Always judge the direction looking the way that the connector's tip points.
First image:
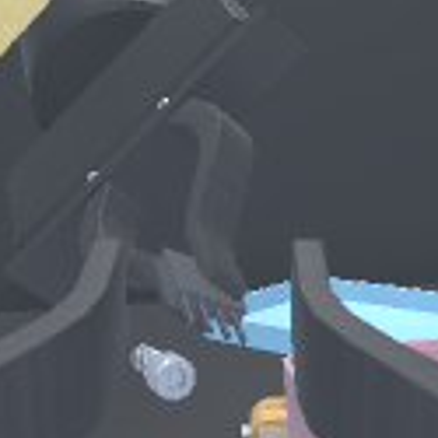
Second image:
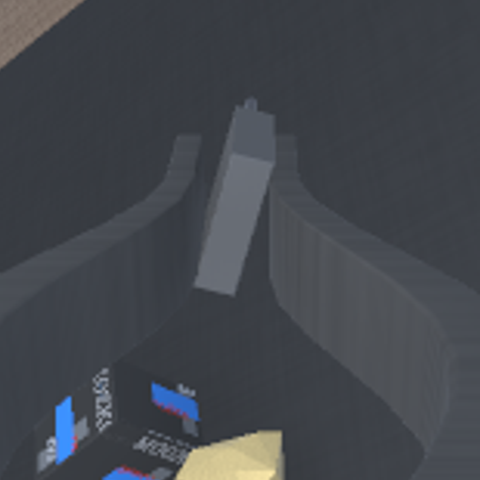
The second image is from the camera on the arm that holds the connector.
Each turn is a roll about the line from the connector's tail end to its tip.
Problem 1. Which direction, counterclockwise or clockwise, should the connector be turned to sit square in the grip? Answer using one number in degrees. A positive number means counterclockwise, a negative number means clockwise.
16
